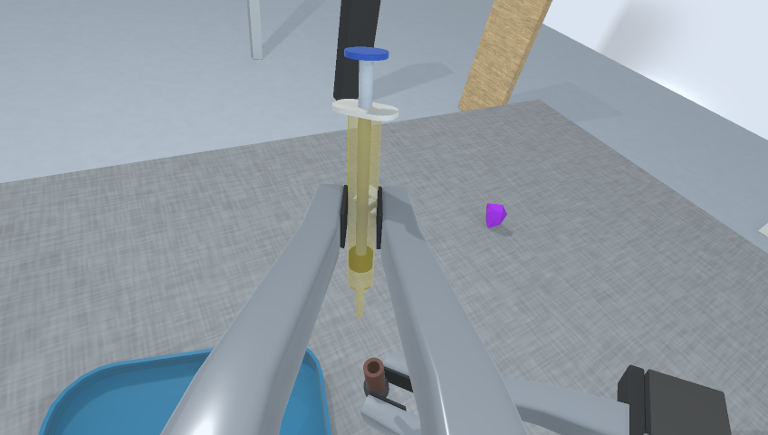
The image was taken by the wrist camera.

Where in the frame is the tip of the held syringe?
[359, 315]
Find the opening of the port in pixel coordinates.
[373, 367]
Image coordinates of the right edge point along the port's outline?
[379, 366]
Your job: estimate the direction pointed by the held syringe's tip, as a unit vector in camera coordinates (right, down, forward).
[-0.05, 0.83, 0.55]
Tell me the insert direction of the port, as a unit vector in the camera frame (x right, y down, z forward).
[0.06, 0.74, 0.67]
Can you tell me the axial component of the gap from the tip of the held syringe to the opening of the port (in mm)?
29.7 mm
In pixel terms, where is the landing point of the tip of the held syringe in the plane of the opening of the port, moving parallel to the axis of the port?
[365, 351]
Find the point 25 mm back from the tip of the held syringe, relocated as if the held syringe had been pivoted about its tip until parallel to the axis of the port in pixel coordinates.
[352, 276]
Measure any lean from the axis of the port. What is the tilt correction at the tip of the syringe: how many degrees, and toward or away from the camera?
7.6° away from the camera
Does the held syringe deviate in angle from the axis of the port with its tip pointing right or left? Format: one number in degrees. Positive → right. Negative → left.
-7.7
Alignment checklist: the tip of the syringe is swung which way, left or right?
left
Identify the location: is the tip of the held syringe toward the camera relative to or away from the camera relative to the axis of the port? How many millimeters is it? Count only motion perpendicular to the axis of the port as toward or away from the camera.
Away, 8.5 mm
